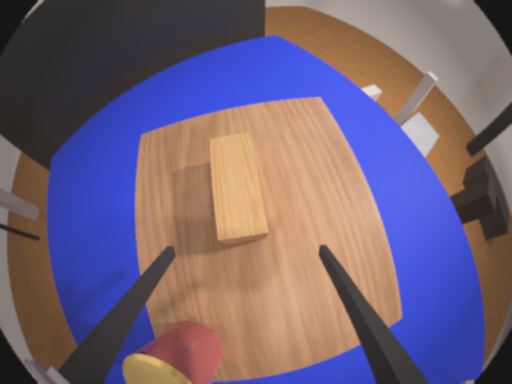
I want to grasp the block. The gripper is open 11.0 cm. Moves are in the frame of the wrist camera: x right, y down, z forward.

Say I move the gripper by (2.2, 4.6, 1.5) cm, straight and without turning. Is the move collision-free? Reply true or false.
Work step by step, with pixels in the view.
Path of the gripper's tip: (244, 253) to (272, 294)
Height above the table: 8.8 cm to 5.7 cm
Nothing is in the way.
Answer: true
